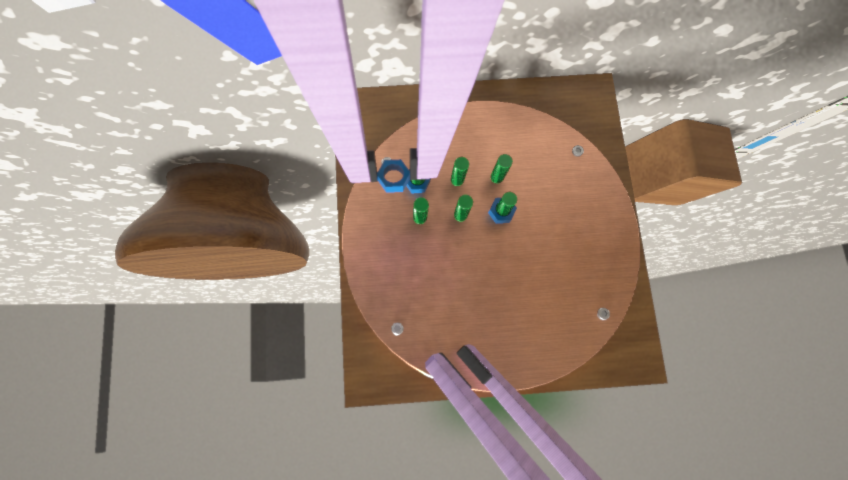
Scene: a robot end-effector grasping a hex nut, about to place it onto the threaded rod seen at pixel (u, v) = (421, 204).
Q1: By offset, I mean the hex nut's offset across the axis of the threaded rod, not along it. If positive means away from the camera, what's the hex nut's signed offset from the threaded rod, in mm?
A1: +2.1 mm
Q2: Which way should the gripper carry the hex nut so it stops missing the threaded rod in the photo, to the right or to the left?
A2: It should carry it to the right.
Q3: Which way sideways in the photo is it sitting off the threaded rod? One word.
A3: left
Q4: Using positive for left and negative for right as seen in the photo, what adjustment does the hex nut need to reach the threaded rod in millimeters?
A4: -9.8 mm
